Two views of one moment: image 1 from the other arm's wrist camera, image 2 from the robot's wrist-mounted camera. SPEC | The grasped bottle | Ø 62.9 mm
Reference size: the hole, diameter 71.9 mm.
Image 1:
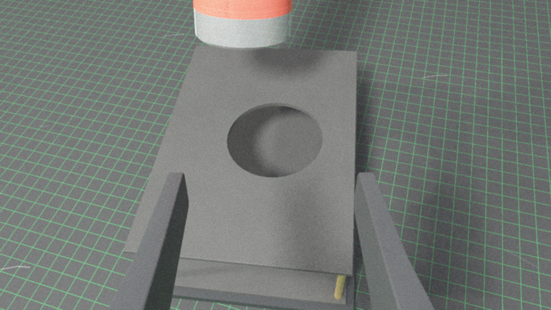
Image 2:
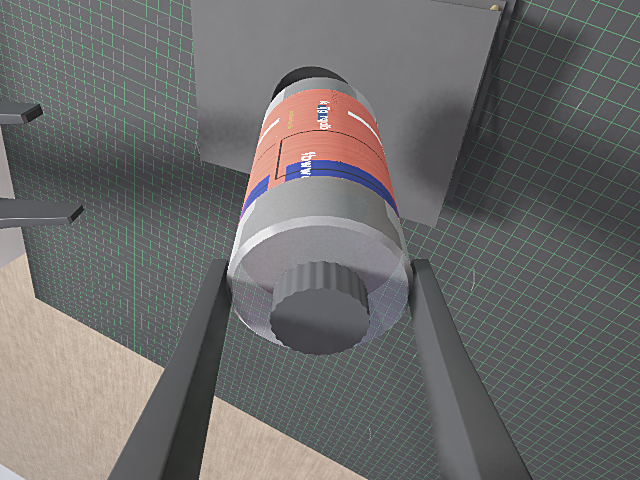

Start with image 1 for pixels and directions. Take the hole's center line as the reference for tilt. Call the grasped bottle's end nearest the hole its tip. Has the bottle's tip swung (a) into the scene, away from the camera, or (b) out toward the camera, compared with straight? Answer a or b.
b
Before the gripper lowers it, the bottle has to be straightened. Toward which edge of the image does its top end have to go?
Left
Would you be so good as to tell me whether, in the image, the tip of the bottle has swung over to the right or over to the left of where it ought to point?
It has swung 7.1° over to the left.
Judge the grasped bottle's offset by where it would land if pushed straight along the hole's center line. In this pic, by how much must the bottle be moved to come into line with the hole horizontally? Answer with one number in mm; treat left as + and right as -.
-14 mm
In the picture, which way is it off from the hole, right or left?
left
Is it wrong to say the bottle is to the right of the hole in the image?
Yes
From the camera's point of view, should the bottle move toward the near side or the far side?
Toward the near side.
